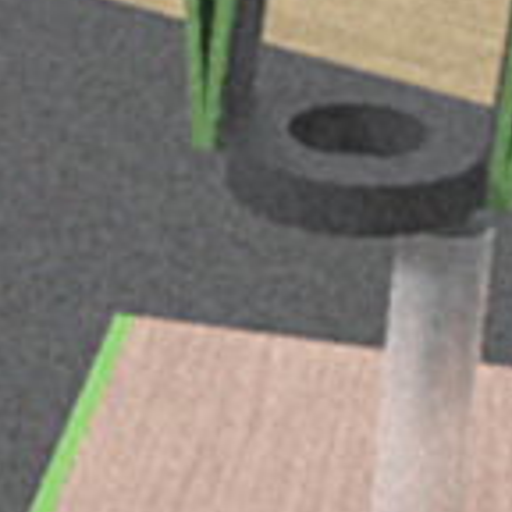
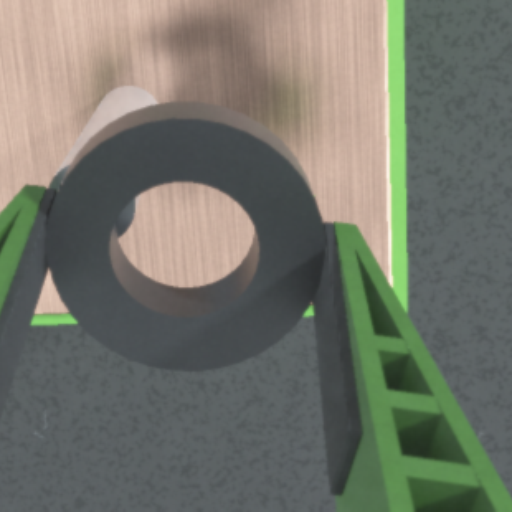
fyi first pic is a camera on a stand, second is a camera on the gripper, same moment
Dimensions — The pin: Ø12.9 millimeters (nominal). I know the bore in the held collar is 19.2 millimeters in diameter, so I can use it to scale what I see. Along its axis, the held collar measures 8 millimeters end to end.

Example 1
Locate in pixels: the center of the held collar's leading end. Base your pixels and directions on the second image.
(184, 225)
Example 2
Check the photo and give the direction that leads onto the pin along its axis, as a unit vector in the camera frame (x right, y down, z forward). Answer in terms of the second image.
[0.11, -0.25, 0.96]
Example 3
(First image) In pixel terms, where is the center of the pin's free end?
(447, 216)
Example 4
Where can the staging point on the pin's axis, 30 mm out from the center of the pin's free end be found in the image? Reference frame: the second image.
(44, 308)
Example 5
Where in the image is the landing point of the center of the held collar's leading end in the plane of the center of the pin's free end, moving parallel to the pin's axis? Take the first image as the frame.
(354, 192)
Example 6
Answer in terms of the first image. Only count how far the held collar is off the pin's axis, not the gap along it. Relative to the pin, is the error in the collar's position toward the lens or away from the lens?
Away from the lens
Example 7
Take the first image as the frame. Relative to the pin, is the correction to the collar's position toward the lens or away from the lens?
Toward the lens
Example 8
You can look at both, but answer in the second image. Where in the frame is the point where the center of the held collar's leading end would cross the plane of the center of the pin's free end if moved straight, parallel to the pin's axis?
(185, 221)
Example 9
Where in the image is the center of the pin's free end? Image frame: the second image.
(90, 203)
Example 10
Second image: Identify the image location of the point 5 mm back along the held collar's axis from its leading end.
(184, 241)
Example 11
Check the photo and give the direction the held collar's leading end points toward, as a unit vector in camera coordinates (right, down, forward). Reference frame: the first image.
[-0.05, 0.92, 0.38]
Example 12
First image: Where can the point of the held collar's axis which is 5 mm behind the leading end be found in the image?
(357, 149)
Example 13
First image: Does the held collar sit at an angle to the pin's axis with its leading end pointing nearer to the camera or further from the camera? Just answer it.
nearer
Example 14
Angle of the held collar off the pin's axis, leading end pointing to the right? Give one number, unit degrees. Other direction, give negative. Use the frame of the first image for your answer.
1.3
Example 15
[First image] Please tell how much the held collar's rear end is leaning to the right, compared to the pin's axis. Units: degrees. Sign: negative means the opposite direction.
-1.3
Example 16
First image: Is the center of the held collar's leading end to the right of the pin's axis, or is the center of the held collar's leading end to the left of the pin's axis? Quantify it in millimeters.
12.9 mm left
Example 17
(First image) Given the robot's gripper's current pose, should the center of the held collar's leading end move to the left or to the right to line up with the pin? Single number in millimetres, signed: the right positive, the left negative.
12.9
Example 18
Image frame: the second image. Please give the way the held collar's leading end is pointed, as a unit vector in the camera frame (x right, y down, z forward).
[0.08, -0.29, 0.95]
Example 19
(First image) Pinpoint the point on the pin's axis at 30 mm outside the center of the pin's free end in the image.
(469, 12)
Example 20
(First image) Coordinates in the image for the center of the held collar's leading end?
(355, 182)
